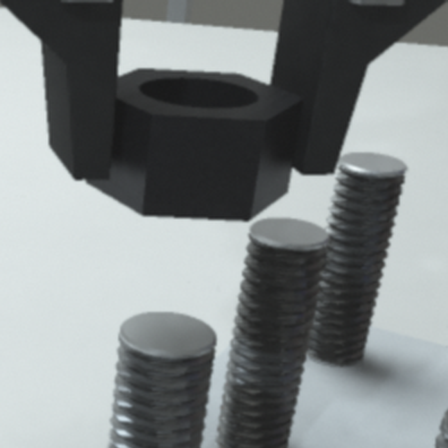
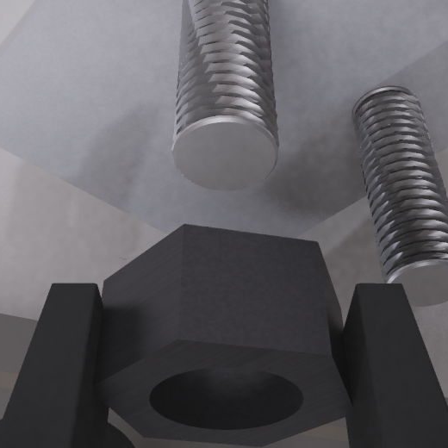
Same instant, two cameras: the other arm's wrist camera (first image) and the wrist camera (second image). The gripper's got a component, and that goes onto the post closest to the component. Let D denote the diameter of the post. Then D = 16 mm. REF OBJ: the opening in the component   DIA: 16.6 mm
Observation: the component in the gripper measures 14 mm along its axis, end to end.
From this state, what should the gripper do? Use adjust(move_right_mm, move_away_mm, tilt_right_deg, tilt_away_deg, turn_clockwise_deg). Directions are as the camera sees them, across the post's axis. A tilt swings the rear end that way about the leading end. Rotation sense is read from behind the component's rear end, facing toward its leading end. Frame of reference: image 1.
adjust(0.0, 0.1, 0, 0, 0)
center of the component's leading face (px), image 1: [186, 189]
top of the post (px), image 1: [168, 330]
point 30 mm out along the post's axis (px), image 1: [192, 137]
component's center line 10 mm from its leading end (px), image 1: [195, 119]
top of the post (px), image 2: [225, 158]
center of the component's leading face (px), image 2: [225, 292]
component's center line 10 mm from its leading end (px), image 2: [226, 370]
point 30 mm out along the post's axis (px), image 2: [225, 349]
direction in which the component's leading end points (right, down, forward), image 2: [0.01, -0.76, 0.65]
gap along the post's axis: 22.5 mm
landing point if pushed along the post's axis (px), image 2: [225, 159]
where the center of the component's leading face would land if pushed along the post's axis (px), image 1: [168, 331]
